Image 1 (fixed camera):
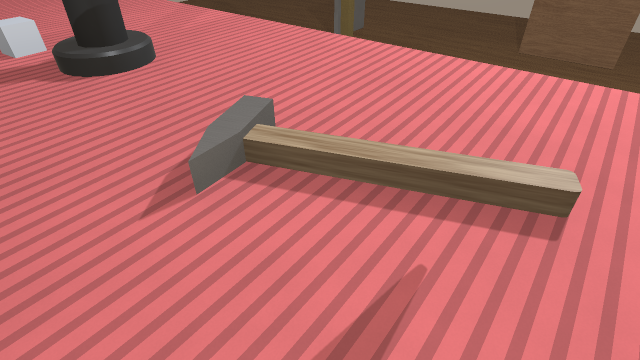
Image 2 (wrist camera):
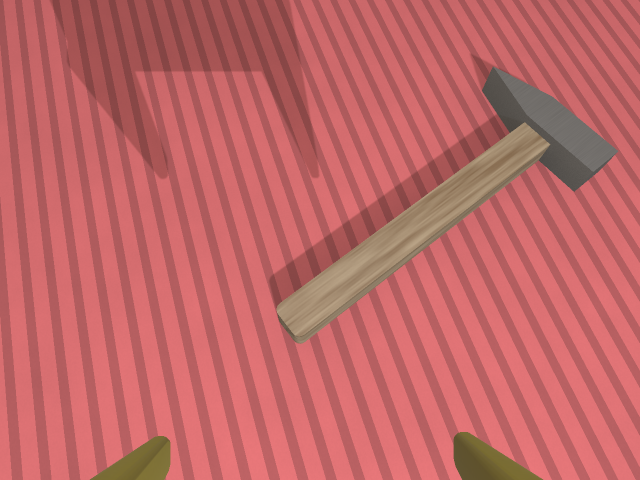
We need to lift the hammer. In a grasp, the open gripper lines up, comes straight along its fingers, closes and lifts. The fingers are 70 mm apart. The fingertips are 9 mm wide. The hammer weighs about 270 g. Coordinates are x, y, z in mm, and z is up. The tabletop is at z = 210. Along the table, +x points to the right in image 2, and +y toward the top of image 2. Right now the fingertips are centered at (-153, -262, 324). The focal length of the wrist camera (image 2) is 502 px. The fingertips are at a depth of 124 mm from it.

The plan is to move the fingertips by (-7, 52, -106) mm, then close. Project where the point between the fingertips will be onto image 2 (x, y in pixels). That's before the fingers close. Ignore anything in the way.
(299, 339)

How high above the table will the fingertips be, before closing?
8 mm

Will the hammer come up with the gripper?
No
